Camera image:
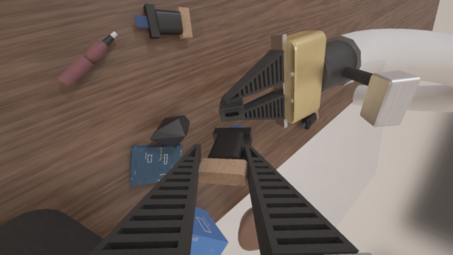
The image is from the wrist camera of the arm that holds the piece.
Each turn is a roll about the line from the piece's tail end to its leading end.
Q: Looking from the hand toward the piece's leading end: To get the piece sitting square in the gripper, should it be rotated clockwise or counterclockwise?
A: Clockwise
